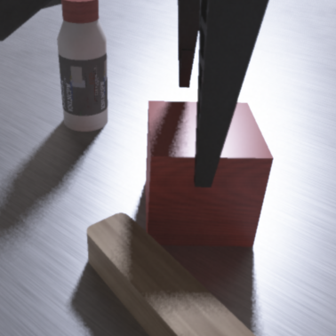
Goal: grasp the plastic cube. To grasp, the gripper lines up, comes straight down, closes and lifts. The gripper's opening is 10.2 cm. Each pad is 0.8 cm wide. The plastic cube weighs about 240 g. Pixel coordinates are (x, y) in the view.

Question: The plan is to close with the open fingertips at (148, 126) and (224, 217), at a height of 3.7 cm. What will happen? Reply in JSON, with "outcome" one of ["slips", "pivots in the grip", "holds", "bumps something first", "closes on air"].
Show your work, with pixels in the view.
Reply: Way in: clear.
The fingers overlap it by 2.8 cm from their tips.
Width at the pads: 7.1 cm
Once gripped, the pads press on it about 20° from head-on.
Weight: about 240 g
Center of mass: (199, 171), 1.2 cm horizontally from the middle of where it's gripped
The pads can hold that.
Answer: {"outcome": "holds"}
